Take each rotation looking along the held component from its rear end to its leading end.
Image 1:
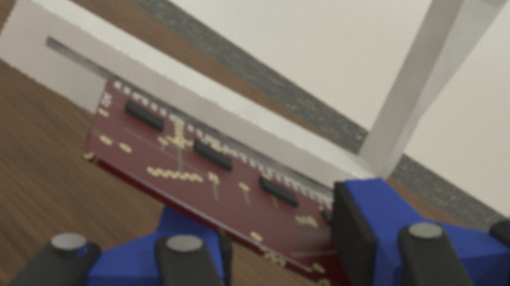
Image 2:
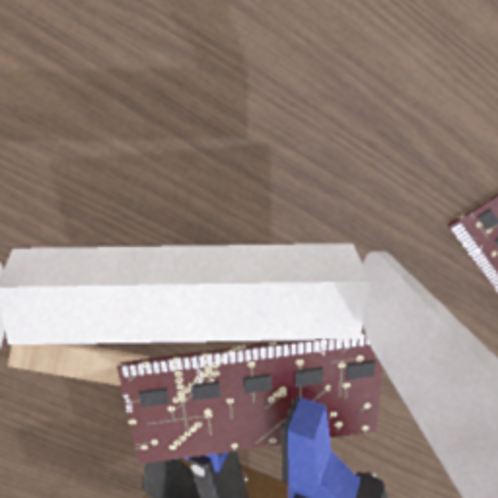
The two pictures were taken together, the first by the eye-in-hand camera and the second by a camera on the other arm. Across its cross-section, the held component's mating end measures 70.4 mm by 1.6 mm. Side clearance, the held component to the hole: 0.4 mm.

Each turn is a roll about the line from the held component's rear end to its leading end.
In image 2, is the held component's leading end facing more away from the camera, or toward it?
toward

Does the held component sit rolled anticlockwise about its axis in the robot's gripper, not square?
no
